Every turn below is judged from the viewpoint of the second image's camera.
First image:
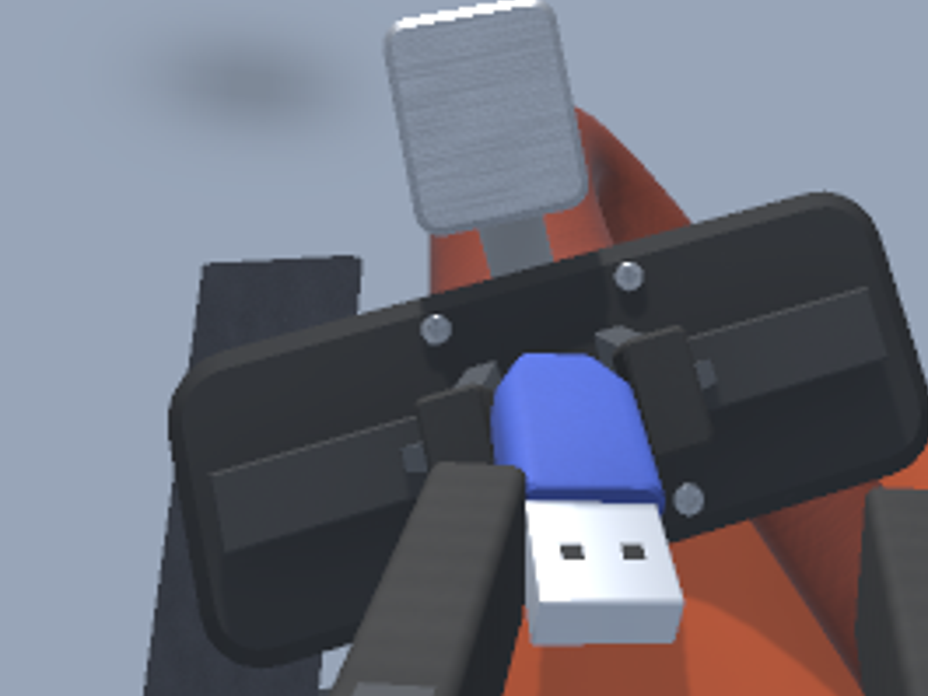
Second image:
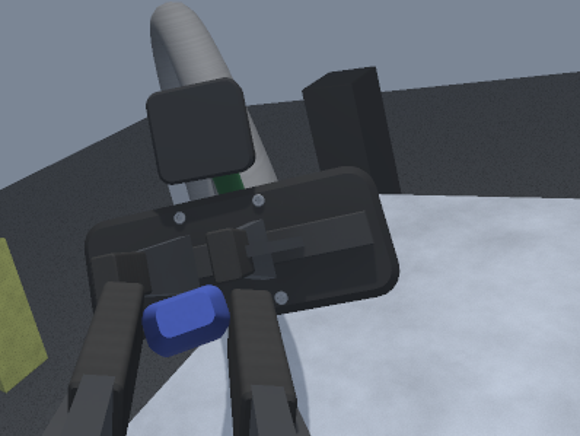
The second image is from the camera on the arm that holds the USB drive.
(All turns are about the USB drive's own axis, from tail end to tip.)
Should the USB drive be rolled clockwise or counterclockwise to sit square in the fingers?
clockwise

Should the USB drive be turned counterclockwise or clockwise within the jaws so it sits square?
clockwise
